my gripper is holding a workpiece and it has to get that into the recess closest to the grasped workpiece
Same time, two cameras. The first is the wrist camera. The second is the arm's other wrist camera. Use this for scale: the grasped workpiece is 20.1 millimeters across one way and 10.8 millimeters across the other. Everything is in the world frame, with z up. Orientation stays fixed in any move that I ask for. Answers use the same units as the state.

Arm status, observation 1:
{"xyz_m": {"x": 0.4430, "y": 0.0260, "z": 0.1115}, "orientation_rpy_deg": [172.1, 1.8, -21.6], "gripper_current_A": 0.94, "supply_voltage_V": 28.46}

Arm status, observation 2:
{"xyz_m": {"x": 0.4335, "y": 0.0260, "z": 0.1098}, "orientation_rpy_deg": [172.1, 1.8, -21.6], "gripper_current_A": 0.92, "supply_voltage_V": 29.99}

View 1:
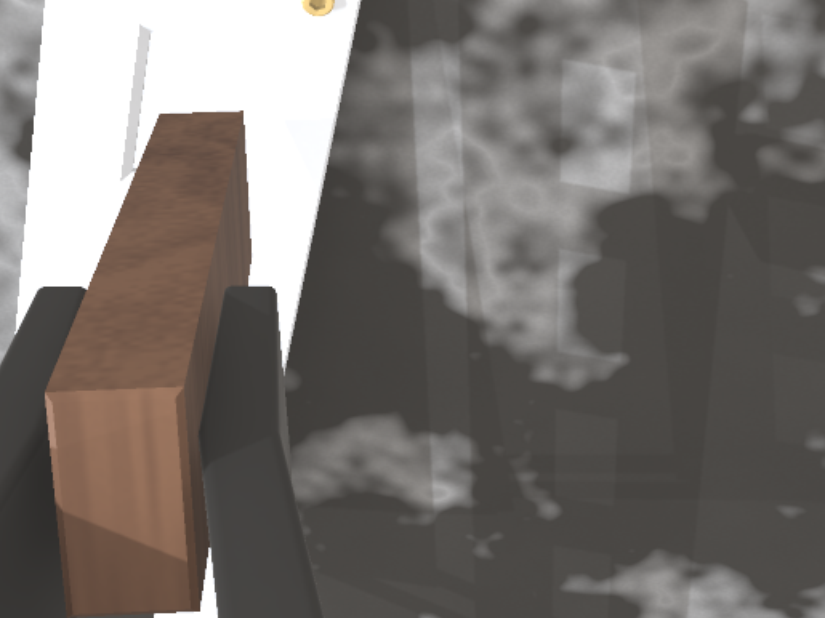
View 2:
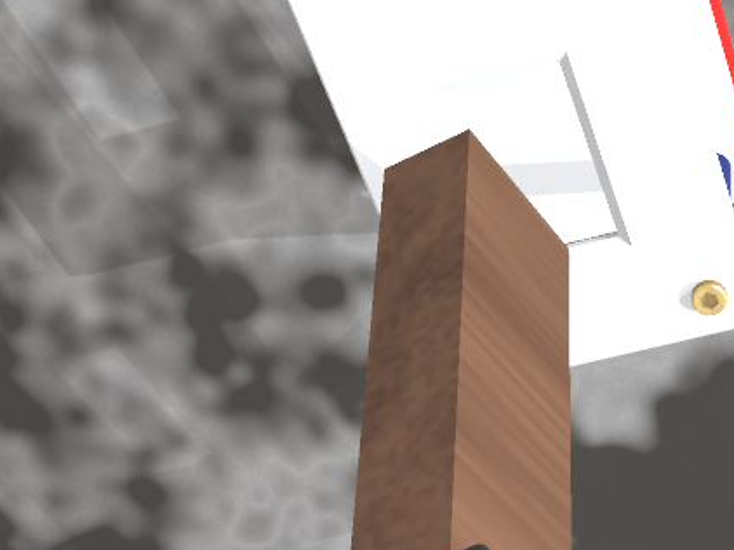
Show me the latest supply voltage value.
29.99 V
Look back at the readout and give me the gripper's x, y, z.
{"x": 0.4335, "y": 0.0260, "z": 0.1098}
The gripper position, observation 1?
{"x": 0.4430, "y": 0.0260, "z": 0.1115}
